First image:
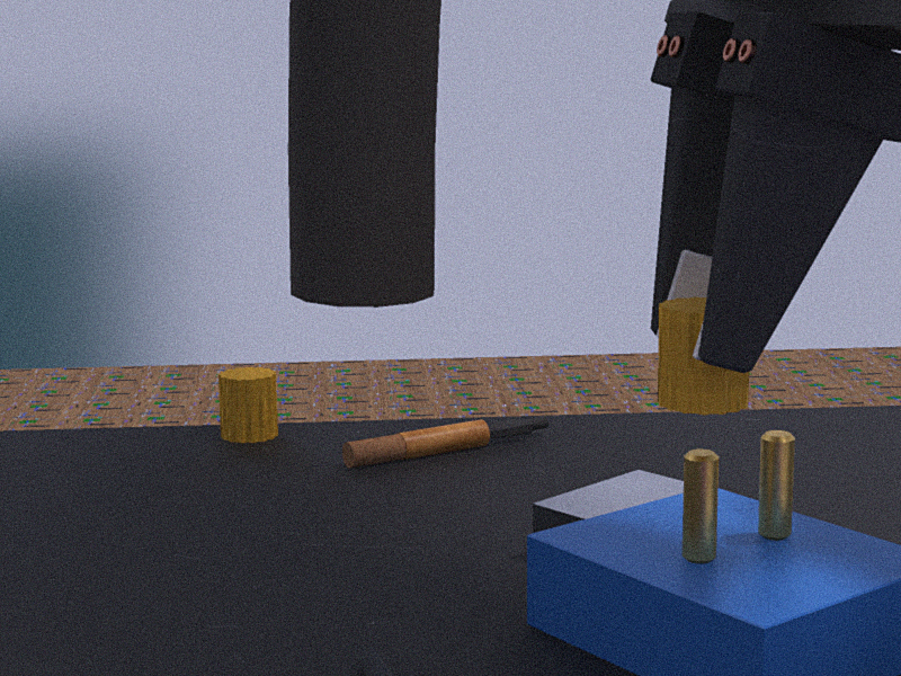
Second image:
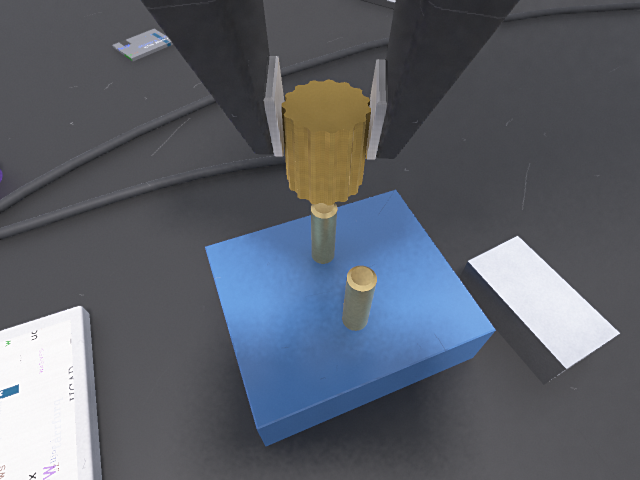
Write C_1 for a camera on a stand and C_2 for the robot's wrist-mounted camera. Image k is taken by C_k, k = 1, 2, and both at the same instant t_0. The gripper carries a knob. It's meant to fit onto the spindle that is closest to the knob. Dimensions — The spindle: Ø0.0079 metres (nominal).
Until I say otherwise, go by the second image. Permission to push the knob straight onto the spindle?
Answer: Yes. It's lined up and straight, so guide it straight on.
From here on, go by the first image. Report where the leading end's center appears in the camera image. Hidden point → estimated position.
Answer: (702, 403)
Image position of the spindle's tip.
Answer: (701, 452)
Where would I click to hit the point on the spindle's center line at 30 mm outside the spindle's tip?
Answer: (704, 324)
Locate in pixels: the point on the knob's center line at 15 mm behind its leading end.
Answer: (704, 339)
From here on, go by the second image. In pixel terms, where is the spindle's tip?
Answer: (324, 206)
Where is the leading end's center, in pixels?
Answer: (324, 177)
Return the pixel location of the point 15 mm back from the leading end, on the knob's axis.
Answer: (325, 132)
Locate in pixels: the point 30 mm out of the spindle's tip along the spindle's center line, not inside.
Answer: (326, 120)
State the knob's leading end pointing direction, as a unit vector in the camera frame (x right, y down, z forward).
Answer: [-0.01, 0.60, 0.80]
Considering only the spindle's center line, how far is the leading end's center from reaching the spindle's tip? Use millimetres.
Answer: 11.6 mm
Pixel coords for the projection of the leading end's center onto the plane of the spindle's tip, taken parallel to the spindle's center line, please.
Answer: (324, 206)
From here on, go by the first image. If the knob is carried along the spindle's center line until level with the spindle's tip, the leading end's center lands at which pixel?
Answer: (701, 452)
